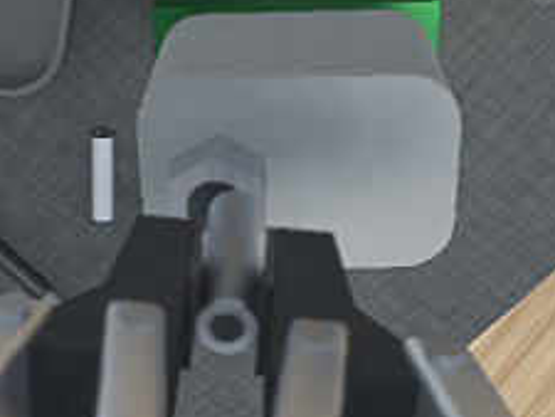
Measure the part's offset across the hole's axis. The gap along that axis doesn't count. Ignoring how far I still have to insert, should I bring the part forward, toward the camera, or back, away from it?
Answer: I should bring it back.
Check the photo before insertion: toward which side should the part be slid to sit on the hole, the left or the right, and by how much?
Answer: The left, 3.6 mm
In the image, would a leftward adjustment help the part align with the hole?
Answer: Yes
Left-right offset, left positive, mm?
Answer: -3.6 mm
